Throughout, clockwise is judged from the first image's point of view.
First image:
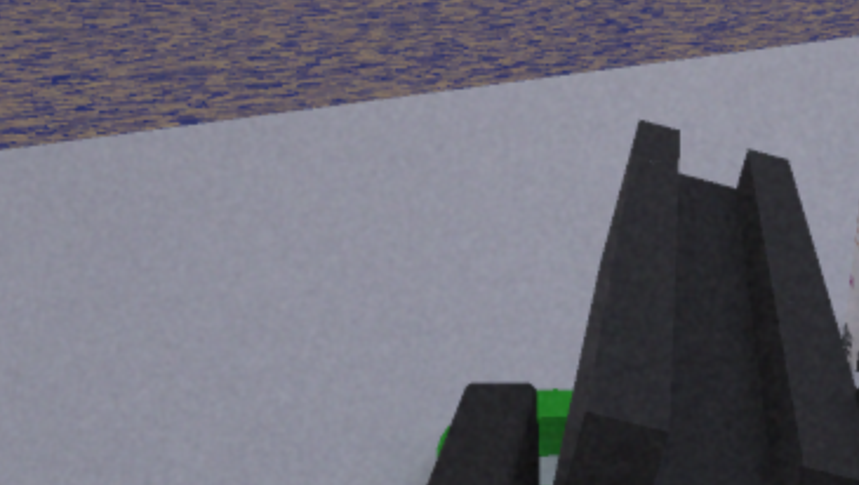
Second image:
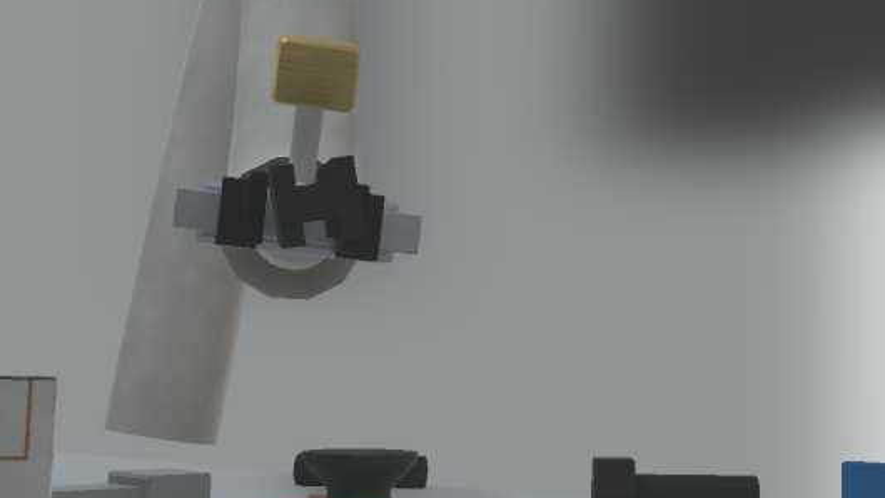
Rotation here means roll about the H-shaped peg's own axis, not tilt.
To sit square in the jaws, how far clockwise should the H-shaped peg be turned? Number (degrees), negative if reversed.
-15.5
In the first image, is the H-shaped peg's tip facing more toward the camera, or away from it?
away
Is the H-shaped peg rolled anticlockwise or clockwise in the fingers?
clockwise
